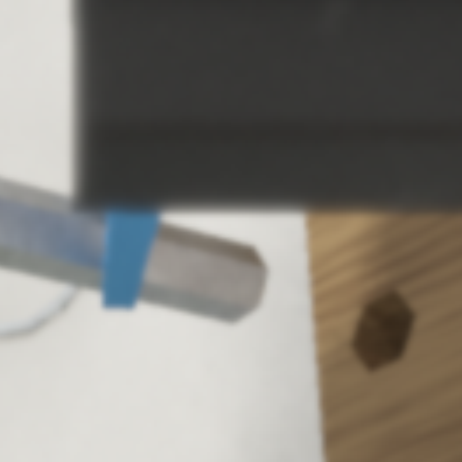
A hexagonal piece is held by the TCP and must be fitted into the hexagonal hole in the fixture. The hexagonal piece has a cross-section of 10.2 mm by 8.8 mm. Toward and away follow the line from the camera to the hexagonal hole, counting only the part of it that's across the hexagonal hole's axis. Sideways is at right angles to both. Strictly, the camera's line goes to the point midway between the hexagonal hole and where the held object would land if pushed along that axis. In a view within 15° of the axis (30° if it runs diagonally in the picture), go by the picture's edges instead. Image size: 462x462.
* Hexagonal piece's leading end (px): (248, 286)
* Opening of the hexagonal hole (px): (382, 331)
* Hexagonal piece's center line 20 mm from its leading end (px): (113, 252)
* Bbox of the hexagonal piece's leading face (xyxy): [229, 254, 267, 318]
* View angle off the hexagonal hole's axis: 45°
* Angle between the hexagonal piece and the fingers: 63°
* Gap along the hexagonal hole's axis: 25 mm
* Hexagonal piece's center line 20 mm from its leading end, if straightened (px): (125, 246)
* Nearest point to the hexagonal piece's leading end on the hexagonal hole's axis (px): (249, 288)
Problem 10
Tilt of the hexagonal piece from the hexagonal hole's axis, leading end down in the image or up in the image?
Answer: Up
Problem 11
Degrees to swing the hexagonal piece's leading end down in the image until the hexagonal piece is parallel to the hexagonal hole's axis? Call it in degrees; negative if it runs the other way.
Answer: 3
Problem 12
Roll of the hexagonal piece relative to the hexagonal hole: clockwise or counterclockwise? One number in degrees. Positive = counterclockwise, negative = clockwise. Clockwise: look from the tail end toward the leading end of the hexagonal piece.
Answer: 0
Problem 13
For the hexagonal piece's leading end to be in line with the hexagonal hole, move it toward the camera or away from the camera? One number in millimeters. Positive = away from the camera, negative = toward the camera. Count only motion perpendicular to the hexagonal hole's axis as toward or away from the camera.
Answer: 0
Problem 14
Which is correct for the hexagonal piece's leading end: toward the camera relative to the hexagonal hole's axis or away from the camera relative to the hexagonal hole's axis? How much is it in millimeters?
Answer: 0 mm
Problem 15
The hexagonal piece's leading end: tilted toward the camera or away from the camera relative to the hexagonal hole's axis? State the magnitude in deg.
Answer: Toward, 7°
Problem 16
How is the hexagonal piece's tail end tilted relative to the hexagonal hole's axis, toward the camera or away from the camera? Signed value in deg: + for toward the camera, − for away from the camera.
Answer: -7
